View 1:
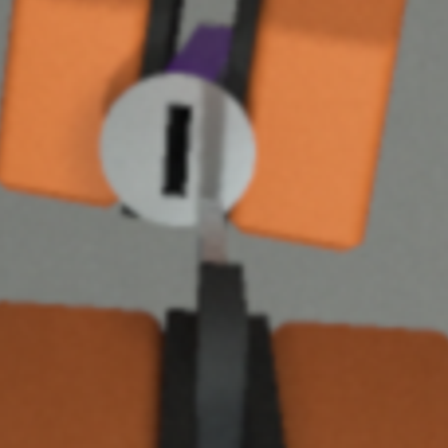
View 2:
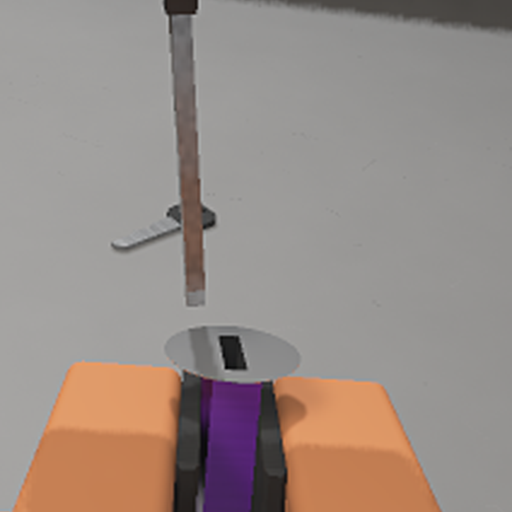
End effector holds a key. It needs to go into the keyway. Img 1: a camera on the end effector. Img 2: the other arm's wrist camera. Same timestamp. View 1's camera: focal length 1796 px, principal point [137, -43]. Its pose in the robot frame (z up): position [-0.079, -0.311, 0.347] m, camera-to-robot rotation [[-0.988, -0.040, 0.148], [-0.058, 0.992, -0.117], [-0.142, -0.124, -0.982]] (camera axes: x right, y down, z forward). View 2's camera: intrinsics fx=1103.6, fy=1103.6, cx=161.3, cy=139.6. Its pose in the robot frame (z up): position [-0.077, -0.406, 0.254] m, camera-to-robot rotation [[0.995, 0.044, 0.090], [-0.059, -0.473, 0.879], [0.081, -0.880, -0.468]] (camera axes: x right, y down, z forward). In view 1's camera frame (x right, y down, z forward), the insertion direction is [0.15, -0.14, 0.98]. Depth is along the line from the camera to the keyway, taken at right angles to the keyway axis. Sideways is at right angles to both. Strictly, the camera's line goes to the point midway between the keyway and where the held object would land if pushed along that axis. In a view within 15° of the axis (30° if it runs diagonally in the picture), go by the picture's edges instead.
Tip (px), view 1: [208, 236]
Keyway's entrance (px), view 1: [177, 150]
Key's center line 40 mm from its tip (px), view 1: [213, 396]
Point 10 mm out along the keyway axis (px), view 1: [162, 178]
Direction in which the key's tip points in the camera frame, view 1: [0.03, -0.13, 0.99]
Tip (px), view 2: [195, 301]
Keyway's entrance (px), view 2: [232, 352]
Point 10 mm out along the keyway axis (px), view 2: [239, 264]
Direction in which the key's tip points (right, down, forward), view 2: [0.06, 0.97, 0.25]
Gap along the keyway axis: 3 mm
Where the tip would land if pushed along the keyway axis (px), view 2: [193, 325]
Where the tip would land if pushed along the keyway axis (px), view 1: [211, 227]

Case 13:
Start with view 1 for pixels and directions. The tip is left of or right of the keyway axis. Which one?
Right

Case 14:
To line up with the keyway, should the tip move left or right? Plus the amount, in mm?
Left, 6 mm

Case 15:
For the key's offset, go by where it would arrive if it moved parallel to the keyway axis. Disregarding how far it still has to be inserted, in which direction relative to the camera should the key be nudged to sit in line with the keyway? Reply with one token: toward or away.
toward

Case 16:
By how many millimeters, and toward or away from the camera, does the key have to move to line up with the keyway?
5 mm toward the camera.

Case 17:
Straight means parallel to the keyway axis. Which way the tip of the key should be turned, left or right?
It should be turned to the right.

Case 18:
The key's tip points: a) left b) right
a

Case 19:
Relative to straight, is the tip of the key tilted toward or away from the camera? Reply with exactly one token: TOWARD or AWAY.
AWAY

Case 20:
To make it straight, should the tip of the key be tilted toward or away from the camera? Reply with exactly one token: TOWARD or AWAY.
TOWARD

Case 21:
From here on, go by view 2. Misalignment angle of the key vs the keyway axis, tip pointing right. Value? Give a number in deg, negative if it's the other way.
7

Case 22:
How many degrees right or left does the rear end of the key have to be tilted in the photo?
7° right.
